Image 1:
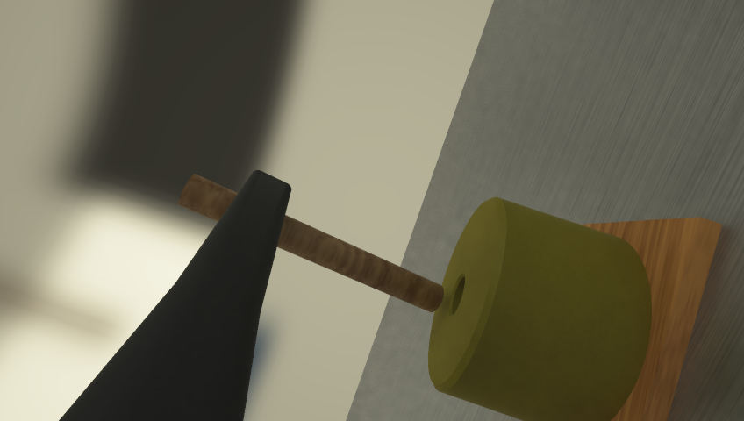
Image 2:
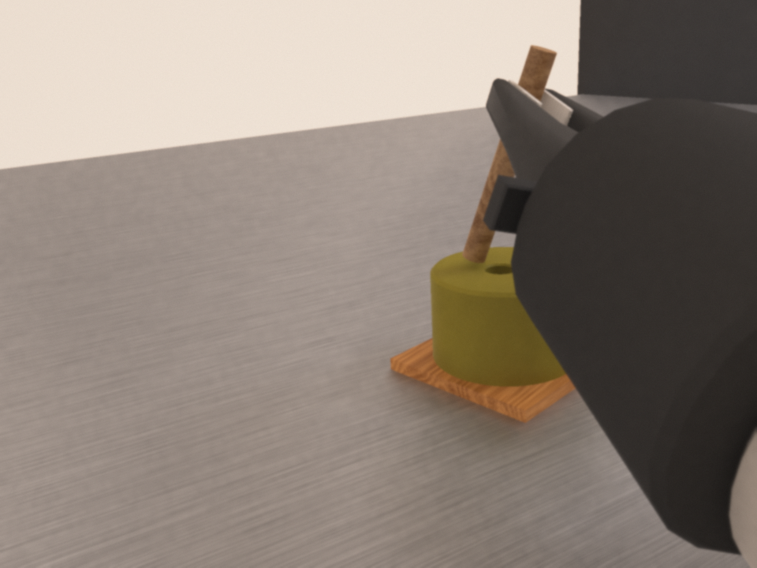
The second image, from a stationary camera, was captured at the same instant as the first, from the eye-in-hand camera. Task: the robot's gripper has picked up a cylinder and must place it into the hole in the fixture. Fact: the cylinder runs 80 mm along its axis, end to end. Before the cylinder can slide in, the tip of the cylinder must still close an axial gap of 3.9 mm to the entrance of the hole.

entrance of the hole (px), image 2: (500, 268)
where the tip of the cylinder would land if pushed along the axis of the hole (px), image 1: (446, 302)
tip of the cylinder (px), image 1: (435, 298)
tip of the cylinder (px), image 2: (473, 257)
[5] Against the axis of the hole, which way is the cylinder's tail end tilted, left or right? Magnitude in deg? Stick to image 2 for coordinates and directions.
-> 18 deg right
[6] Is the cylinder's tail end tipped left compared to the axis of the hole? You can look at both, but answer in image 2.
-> no
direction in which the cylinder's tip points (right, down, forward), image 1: [0.87, 0.42, 0.26]
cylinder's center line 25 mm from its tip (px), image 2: (493, 198)
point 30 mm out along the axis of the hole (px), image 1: (360, 262)
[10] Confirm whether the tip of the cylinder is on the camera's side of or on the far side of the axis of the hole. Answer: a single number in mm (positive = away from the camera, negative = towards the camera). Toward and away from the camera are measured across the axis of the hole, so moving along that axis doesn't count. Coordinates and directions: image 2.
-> +2.7
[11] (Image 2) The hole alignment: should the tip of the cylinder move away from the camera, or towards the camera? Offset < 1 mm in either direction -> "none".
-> towards
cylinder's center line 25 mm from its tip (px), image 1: (367, 268)
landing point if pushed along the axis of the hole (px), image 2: (473, 266)
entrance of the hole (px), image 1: (456, 294)
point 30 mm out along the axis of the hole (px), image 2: (500, 192)
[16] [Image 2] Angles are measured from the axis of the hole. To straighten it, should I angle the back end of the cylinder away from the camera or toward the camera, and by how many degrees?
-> Away from the camera, 6 degrees
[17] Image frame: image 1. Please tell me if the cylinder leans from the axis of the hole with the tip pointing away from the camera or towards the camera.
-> away
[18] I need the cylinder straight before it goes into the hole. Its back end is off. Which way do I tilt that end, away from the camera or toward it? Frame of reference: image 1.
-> Away from the camera.
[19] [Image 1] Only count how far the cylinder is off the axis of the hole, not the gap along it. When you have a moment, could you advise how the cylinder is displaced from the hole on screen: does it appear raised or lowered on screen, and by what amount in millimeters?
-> Lowered, 3.2 mm
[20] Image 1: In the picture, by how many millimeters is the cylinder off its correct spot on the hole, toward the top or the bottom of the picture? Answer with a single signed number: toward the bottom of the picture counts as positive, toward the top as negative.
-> +3.2 mm
